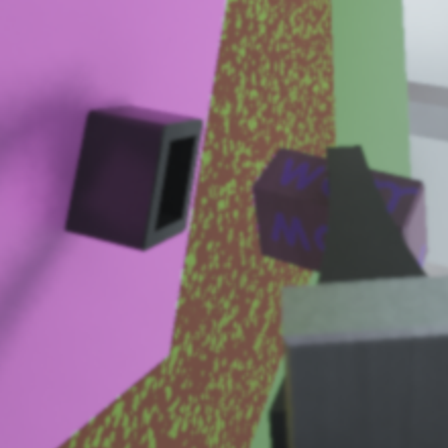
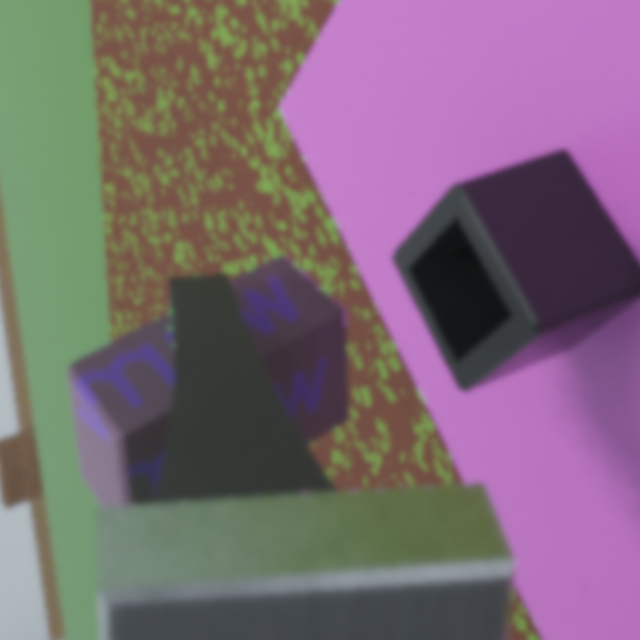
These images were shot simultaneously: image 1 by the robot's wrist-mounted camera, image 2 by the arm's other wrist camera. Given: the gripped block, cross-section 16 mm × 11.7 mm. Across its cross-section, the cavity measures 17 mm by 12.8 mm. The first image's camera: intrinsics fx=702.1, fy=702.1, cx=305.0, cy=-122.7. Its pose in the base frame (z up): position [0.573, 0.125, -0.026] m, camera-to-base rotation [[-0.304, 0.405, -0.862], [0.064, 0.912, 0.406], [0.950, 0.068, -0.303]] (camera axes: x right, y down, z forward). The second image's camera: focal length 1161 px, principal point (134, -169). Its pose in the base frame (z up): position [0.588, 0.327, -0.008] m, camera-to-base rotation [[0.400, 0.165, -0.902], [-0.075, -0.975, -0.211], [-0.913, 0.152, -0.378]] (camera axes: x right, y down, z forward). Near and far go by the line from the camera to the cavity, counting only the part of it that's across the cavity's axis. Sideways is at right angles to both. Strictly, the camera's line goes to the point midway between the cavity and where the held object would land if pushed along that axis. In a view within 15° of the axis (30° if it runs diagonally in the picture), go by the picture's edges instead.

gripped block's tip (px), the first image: (268, 199)
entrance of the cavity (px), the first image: (176, 180)
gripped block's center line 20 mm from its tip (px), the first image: (363, 225)
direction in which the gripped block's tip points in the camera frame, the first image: [-0.90, -0.04, 0.43]
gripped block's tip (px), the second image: (318, 333)
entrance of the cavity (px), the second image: (456, 290)
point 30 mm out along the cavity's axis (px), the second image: (246, 369)
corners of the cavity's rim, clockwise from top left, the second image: (456, 215), (513, 316), (456, 364), (406, 268)
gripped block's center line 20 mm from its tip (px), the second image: (178, 412)
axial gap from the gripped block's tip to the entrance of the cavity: 19.7 mm
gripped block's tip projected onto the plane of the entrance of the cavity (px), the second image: (452, 284)
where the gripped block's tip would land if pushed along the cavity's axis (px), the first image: (178, 179)
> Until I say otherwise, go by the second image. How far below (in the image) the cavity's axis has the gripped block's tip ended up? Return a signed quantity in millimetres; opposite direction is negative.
-0.9
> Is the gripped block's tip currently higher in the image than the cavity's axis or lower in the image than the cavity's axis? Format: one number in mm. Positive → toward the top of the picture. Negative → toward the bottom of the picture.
0.9
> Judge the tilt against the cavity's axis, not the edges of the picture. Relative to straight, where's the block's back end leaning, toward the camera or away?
It's leaning toward the camera.
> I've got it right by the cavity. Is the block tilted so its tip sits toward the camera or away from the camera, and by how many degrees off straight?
Tip away from the camera, 2.2°
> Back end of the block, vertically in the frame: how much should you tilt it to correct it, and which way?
7.6°, up
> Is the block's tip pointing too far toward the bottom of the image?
No
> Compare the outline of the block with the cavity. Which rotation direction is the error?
Counterclockwise
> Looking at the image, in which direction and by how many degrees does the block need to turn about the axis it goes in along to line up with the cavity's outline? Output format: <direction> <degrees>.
clockwise 32.1
